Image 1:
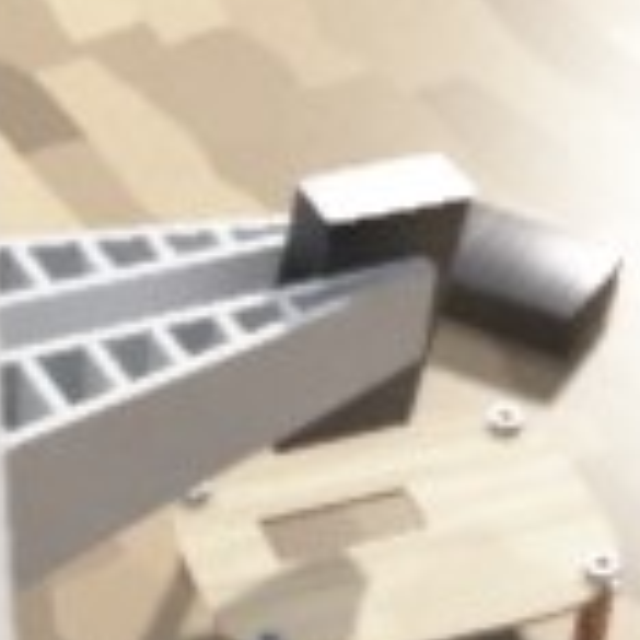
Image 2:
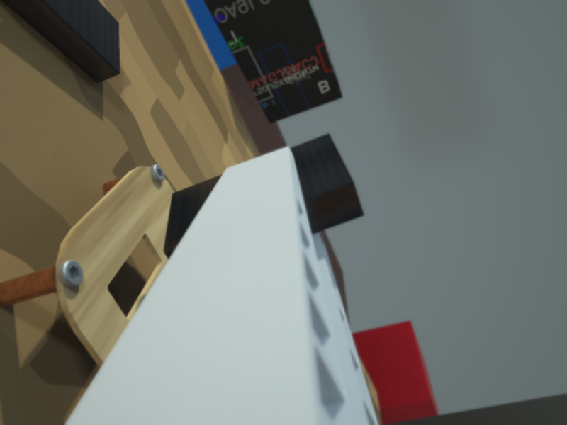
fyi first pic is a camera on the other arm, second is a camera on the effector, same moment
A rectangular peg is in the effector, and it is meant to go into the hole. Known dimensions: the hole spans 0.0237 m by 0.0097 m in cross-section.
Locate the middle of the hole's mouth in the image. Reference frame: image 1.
(343, 524)

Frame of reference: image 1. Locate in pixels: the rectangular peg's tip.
(329, 420)

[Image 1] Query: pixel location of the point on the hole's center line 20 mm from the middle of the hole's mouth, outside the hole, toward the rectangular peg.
(349, 421)

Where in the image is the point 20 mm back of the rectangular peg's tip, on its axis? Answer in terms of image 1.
(356, 308)

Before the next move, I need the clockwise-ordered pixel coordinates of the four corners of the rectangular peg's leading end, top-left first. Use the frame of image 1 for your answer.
(245, 416), (379, 386), (412, 423), (276, 455)

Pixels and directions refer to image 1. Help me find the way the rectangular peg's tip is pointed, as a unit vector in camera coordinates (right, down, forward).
[-0.13, 0.75, 0.65]

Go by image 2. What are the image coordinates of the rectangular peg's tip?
(177, 234)

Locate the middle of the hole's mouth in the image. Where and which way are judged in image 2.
(137, 273)

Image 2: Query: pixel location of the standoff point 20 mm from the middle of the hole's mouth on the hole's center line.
(211, 251)

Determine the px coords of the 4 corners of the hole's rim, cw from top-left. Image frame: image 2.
(145, 232), (162, 262), (128, 321), (106, 287)

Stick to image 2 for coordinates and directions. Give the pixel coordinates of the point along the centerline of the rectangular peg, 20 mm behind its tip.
(259, 203)

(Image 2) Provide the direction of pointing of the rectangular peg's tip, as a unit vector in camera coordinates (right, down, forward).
[-0.93, 0.35, 0.10]

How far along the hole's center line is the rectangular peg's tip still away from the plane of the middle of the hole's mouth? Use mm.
14.7 mm

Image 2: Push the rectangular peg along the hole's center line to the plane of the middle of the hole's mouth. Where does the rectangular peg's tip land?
(123, 251)

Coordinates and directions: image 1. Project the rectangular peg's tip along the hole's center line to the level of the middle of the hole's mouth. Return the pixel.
(325, 494)

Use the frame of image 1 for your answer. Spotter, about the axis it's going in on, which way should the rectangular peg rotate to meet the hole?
Clockwise

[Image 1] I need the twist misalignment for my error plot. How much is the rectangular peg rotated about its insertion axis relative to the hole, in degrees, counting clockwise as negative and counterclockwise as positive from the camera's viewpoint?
10.0°

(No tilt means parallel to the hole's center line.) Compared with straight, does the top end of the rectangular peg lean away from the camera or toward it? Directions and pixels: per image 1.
away

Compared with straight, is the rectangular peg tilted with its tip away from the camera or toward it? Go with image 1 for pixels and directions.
It's tilted with its tip toward the camera.

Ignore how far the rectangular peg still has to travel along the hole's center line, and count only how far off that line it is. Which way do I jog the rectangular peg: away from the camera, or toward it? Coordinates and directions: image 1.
toward

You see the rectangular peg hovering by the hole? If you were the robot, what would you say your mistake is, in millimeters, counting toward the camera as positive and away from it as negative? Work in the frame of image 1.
-6.2 mm

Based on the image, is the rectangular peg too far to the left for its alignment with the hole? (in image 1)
Yes

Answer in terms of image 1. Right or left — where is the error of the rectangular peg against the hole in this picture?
Left

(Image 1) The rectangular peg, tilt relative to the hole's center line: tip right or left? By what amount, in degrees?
8.4 degrees left

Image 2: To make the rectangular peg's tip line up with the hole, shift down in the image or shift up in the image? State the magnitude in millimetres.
6.1 mm down

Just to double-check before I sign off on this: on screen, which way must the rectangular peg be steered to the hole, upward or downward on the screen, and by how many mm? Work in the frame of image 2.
Downward, 6.1 mm

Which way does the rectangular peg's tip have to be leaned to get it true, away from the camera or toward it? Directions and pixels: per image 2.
Away

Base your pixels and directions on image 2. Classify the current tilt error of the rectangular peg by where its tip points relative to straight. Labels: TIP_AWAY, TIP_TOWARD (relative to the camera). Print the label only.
TIP_TOWARD
